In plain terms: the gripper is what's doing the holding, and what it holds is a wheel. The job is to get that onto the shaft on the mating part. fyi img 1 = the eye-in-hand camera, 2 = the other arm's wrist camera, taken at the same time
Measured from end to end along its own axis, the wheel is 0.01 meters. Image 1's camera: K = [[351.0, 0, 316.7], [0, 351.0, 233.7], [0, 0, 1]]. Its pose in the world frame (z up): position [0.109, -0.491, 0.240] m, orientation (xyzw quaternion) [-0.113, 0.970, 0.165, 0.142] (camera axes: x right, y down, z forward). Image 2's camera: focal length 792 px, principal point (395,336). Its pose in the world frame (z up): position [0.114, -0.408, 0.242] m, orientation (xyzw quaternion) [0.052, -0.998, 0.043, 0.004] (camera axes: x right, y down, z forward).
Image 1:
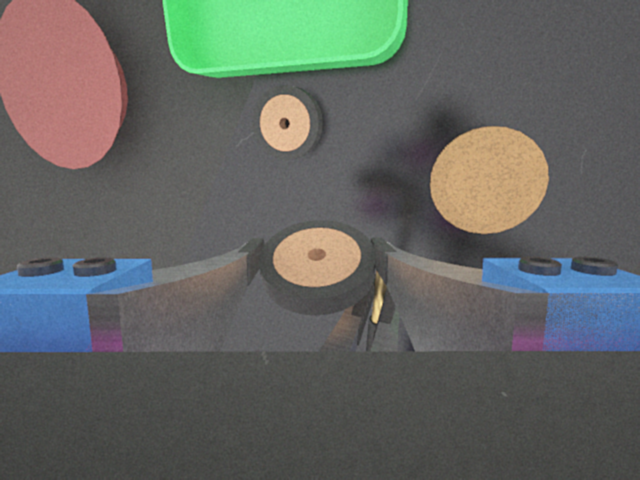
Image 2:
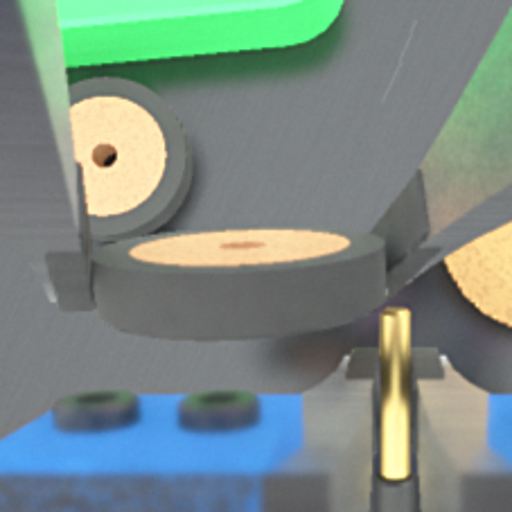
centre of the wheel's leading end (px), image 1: (318,272)
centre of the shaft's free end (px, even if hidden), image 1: (382,269)
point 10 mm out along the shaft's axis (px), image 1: (384,252)
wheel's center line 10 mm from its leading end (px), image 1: (316,254)
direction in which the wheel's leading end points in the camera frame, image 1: [0.06, 0.79, 0.62]
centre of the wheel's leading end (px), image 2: (246,303)
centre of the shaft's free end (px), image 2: (395,309)
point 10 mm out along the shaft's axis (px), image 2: (395,257)
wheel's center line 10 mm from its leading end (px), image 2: (242,246)
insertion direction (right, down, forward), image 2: [0.00, 0.97, 0.23]
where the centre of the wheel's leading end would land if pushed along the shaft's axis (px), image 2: (247,325)
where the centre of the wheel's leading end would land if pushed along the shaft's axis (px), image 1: (318,278)
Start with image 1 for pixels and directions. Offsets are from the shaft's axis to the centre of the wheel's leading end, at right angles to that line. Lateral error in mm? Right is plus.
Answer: -28.4 mm
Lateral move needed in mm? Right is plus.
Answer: 28.4 mm
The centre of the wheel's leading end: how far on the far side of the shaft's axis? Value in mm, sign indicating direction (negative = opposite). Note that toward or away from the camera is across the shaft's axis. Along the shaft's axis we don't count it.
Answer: -7.7
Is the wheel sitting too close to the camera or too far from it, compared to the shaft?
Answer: Too close
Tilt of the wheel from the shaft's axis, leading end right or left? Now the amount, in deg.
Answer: right, 2°
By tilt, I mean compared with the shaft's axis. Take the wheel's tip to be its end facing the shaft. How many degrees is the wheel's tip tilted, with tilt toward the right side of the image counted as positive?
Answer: 2°
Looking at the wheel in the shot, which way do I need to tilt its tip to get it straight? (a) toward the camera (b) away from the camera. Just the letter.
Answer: a
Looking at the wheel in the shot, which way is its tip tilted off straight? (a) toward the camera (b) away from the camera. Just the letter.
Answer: b
